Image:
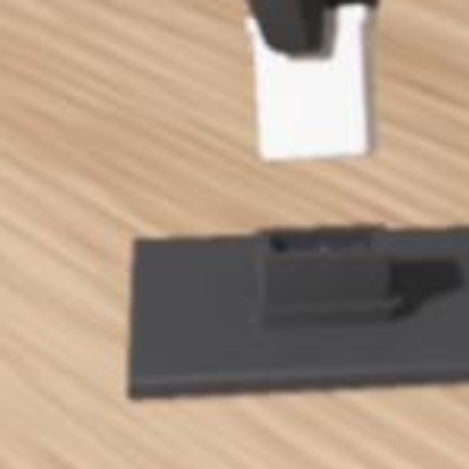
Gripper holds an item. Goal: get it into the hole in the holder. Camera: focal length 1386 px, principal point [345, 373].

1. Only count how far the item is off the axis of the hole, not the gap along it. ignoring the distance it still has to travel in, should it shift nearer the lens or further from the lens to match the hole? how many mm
further from the lens, 11.7 mm
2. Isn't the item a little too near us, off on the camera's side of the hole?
Yes
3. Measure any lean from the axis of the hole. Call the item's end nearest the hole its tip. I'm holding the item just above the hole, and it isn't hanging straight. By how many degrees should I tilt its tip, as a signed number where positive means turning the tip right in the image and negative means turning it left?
-4°
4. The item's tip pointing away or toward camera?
toward
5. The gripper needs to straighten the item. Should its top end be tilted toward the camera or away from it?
toward
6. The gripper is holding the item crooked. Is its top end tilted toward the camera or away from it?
away
